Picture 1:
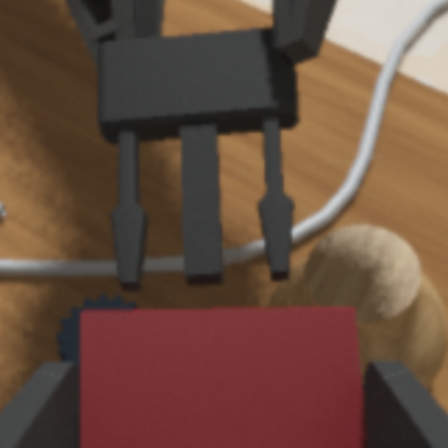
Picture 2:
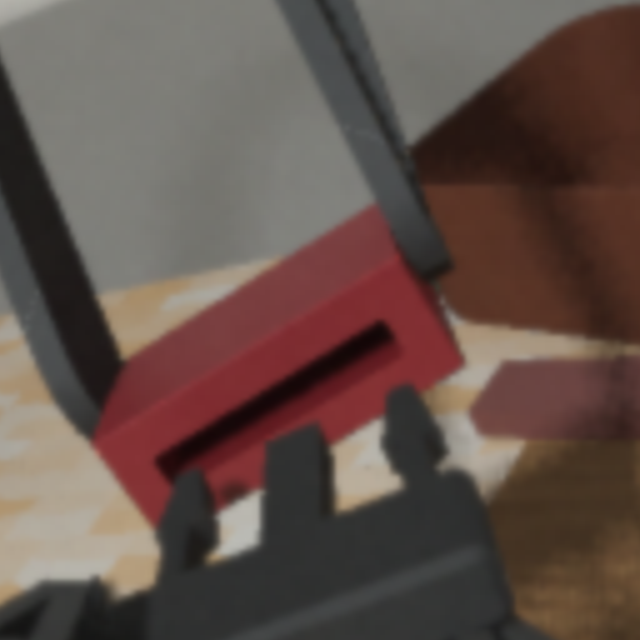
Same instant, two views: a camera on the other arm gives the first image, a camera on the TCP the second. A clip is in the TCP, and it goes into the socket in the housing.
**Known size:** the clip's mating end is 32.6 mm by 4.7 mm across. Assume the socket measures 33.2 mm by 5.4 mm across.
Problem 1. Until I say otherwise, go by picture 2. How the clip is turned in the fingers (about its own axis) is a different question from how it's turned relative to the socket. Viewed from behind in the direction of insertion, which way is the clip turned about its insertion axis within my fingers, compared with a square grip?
Anticlockwise
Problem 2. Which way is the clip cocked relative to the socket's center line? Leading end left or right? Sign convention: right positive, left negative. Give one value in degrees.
0
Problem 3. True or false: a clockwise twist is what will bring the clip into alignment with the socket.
False
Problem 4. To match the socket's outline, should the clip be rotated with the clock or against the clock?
against
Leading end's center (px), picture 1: [204, 281]
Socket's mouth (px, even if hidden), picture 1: [216, 324]
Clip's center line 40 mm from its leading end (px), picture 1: [197, 81]
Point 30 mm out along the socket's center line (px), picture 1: [209, 165]
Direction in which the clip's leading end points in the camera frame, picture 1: [0.03, 0.96, -0.28]
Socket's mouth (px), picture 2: [276, 407]
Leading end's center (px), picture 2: [299, 446]
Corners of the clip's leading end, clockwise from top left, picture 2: [175, 476], [411, 380], [426, 416], [192, 510]
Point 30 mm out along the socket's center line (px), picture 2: [272, 508]
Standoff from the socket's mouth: 9.0 mm
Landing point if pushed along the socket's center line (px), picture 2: [299, 419]
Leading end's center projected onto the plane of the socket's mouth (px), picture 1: [206, 330]
